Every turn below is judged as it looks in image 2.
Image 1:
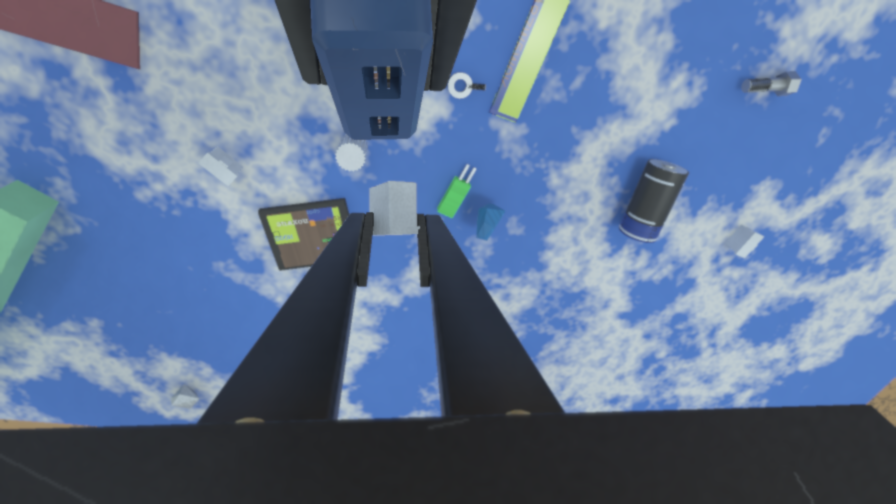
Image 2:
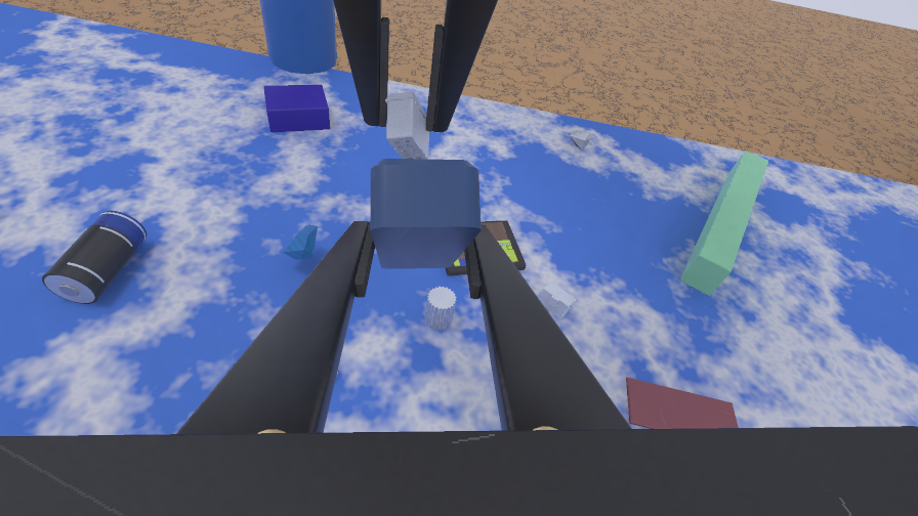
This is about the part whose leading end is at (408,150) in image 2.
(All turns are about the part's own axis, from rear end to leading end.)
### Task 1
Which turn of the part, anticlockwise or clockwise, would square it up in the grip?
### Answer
Clockwise
